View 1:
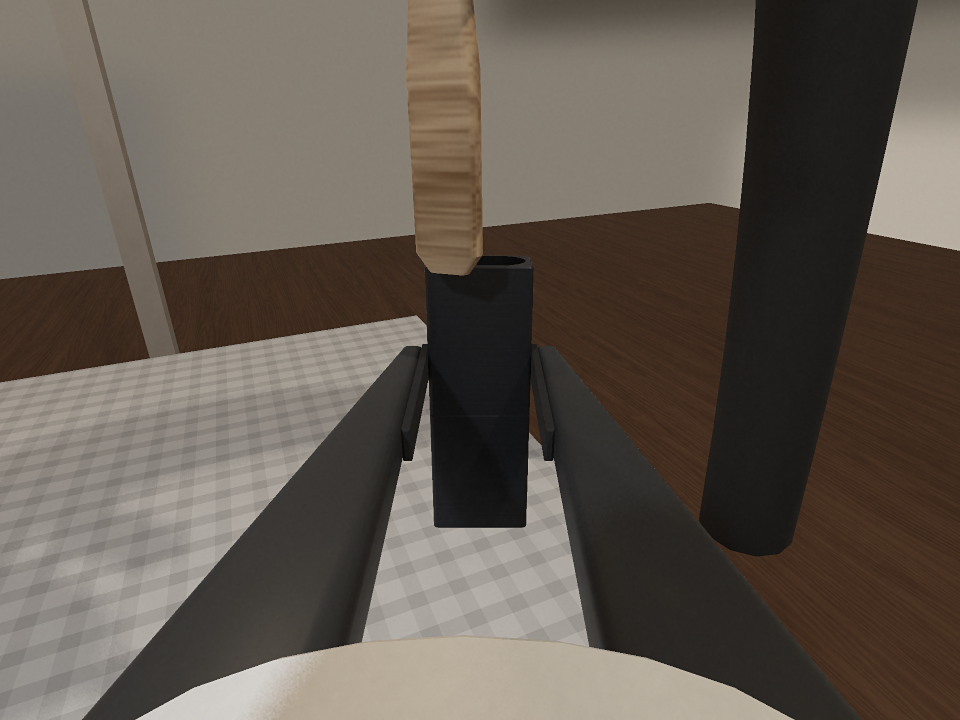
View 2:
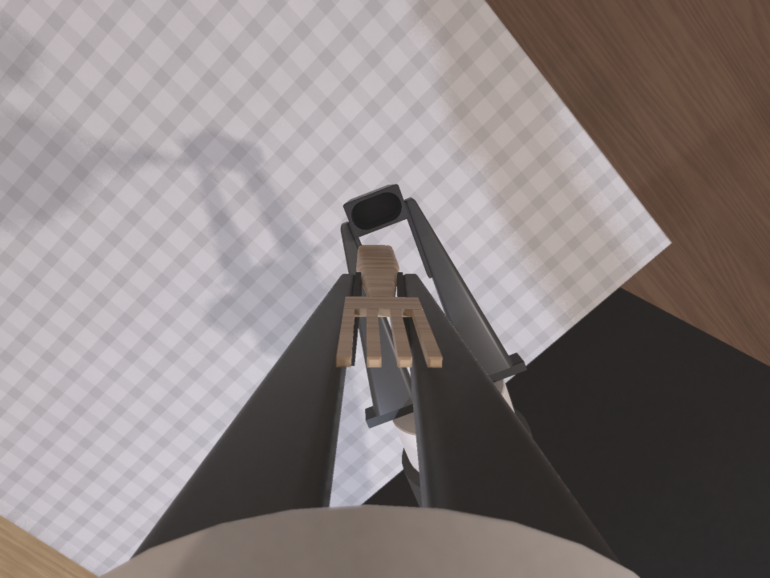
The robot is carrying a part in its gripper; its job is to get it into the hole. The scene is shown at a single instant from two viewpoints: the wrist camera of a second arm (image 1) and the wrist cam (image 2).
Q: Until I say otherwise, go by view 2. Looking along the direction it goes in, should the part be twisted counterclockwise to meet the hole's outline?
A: Yes.
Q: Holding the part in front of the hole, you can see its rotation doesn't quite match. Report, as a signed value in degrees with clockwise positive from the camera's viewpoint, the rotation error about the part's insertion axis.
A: +22 degrees
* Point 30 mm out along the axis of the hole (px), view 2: x=378, y=215
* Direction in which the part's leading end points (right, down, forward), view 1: [0.01, 0.93, 0.37]
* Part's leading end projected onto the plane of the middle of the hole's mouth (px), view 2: x=375, y=249
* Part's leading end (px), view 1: x=449, y=272
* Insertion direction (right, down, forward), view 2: [-0.05, -0.21, 0.98]
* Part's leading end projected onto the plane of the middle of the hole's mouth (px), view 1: x=449, y=273
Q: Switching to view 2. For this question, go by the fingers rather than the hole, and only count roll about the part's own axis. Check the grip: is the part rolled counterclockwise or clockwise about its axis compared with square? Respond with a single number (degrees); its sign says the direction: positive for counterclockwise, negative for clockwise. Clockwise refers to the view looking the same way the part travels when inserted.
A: -1
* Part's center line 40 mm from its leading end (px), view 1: x=442, y=54
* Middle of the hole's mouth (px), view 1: x=479, y=260
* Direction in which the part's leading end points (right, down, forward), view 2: [-0.05, -0.25, 0.97]
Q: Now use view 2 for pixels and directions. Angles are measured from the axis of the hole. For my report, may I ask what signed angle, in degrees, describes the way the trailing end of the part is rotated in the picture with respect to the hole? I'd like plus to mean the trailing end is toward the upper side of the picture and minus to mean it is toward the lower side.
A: -2°
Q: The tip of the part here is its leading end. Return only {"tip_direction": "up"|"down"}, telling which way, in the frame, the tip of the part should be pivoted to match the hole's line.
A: {"tip_direction": "down"}
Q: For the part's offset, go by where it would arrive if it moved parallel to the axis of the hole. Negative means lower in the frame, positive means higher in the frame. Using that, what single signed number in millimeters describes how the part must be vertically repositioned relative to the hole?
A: +16 mm
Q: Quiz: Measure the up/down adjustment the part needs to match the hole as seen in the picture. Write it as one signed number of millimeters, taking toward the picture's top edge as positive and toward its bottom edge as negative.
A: +16 mm
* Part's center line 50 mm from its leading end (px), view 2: x=379, y=278
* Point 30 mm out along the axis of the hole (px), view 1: x=479, y=120
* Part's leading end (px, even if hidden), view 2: x=375, y=249
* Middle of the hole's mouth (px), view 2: x=376, y=211
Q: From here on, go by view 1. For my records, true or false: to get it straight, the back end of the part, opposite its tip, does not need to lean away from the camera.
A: False
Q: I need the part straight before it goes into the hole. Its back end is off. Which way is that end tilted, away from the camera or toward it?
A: Toward the camera.
